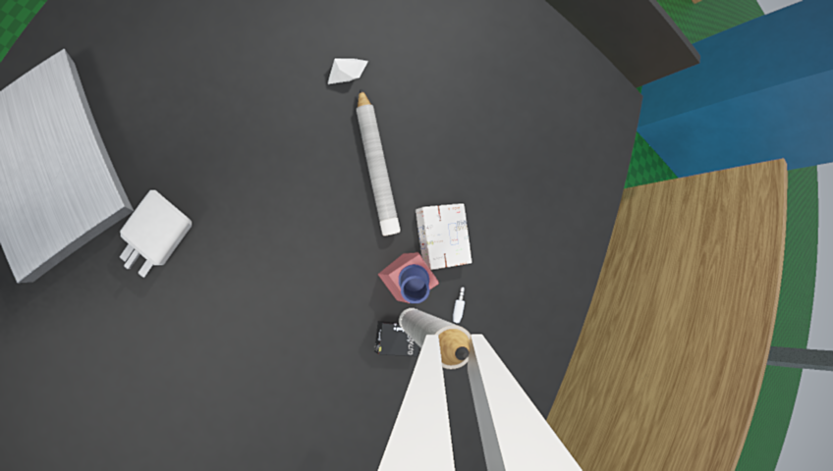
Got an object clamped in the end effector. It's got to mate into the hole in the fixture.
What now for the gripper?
Swing the object's tail end 7° left and 18° to the far side, pivoting on its leading end. Shift the object 5 mm right. Then guide it straight in.
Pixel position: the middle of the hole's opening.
(415, 289)
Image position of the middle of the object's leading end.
(411, 320)
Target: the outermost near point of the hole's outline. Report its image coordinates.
(413, 278)
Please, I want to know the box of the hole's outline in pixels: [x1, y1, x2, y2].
[403, 278, 427, 301]
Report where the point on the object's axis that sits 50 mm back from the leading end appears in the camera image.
(422, 327)
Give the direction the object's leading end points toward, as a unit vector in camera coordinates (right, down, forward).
[-0.14, 0.11, 0.98]
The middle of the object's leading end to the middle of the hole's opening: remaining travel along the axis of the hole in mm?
Hard to tell at this size: roughly 58 to 93 mm. A closer look would help.
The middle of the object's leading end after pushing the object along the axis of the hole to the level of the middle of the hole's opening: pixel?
(408, 289)
